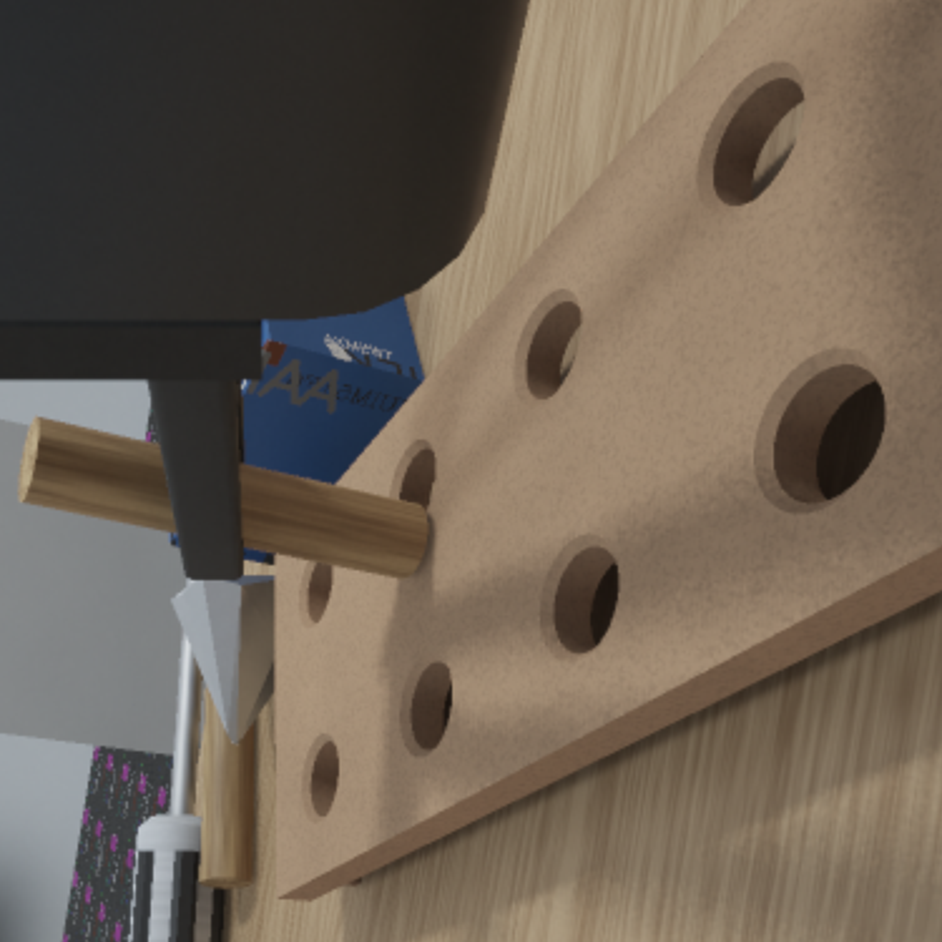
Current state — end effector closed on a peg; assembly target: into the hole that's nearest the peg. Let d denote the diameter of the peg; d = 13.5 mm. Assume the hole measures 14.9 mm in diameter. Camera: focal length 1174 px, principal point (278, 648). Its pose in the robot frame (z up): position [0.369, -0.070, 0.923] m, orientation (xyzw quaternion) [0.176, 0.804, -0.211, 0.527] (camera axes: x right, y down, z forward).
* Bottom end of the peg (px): (408, 541)
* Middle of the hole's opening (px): (411, 487)
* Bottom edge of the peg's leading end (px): (399, 578)
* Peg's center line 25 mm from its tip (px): (278, 513)
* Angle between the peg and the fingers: 66 deg
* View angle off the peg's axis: 63 deg
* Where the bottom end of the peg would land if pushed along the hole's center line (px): (417, 543)
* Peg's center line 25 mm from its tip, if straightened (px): (276, 513)
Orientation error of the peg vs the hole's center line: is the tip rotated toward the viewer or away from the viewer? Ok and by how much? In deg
Away, 1 deg
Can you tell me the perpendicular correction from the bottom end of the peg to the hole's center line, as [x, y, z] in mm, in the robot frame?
[-0.9, -12.0, 0.0]
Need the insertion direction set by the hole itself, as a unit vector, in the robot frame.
[0.00, 0.00, -1.00]
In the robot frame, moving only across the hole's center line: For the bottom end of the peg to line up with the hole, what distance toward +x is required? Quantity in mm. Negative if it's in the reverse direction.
-1
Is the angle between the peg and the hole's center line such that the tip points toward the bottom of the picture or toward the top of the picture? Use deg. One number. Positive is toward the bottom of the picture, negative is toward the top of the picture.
0
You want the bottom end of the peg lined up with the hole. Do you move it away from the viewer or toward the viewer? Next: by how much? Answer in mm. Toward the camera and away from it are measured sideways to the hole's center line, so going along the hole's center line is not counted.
Away, 7 mm
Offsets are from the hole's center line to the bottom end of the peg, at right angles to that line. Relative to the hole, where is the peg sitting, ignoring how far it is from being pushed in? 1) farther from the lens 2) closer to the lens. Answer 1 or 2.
2
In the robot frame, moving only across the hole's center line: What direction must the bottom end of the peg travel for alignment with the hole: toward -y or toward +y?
-y
